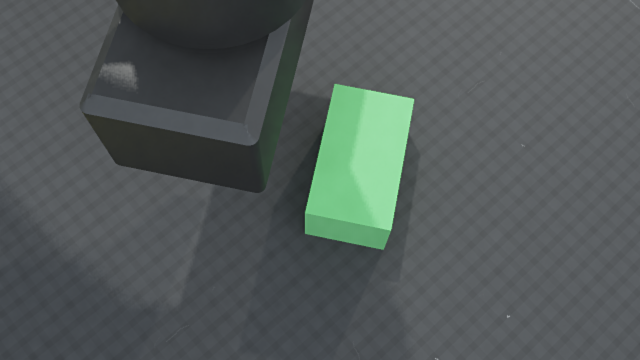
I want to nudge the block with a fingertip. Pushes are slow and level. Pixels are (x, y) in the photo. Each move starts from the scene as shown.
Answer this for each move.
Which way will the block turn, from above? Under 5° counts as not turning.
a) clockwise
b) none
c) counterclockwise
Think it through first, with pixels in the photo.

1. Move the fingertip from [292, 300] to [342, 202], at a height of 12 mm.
Center of mass: [359, 166]
The line of the push goes through the center of mass.
That leaves almost no lever to turn it.
Answer: b

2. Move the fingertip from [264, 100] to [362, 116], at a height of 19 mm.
Center of mass: [359, 166]
Looking along the push, its line passes 25 mm left of the center of mass.
Pushing on the left turns it clockwise.
Answer: a

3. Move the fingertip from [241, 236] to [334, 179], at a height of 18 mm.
Center of mass: [359, 166]
The line of the push goes through the center of mass.
The fingertip meets that side 45° from head-on, so it slides along it, and the force ends up right of the center of mass.
That turns it counterclockwise.
Answer: c

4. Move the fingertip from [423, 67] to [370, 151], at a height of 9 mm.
Center of mass: [359, 166]
The line of the push goes through the center of mass.
That leaves almost no lever to turn it.
Answer: b

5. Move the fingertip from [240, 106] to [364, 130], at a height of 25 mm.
Center of mass: [359, 166]
Looking along the push, its line passes 15 mm left of the center of mass.
Pushing on the left turns it clockwise.
Answer: a
